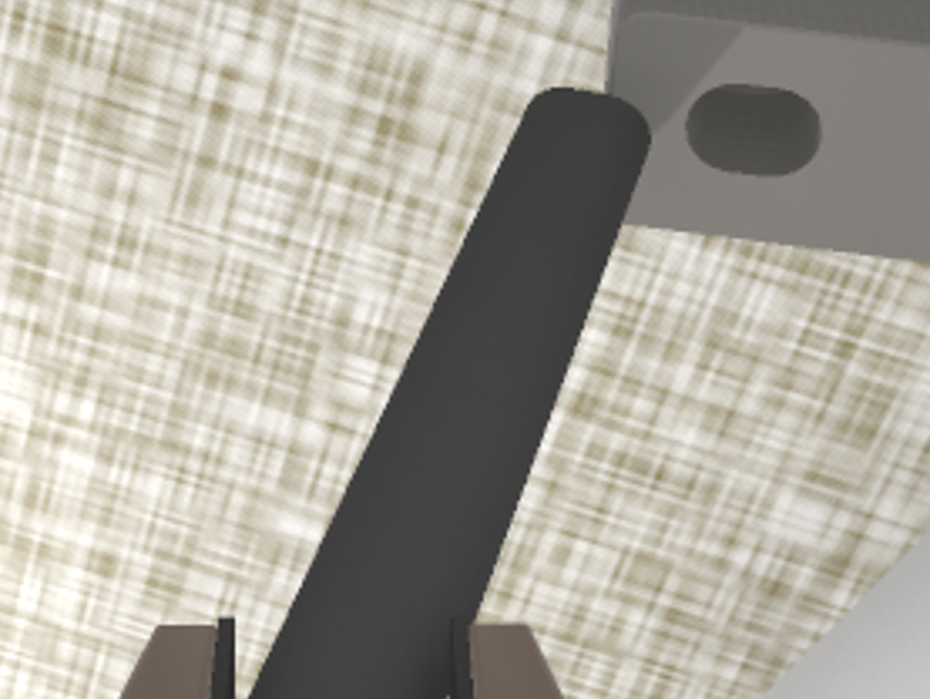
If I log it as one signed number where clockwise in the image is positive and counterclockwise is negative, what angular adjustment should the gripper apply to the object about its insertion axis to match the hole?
3°

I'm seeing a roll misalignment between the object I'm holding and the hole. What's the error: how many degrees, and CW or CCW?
3° CCW

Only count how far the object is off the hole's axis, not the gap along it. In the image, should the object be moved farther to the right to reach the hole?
Yes

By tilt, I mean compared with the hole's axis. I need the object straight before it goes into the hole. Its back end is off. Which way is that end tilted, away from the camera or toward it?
Away from the camera.

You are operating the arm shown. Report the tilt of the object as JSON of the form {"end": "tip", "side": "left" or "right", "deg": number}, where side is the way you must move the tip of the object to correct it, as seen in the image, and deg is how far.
{"end": "tip", "side": "left", "deg": 12}

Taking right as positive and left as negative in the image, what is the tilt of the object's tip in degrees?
12°
